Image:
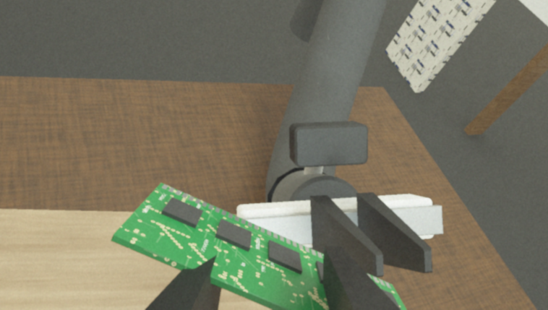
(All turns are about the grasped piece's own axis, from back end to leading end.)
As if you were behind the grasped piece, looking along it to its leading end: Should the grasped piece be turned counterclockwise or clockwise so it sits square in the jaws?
counterclockwise

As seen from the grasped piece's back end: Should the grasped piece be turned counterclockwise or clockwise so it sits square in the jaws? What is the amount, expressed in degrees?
counterclockwise, 24.9°

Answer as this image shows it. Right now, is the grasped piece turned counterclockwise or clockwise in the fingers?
clockwise

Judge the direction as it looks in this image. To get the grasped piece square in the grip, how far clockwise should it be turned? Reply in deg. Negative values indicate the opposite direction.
-24.9
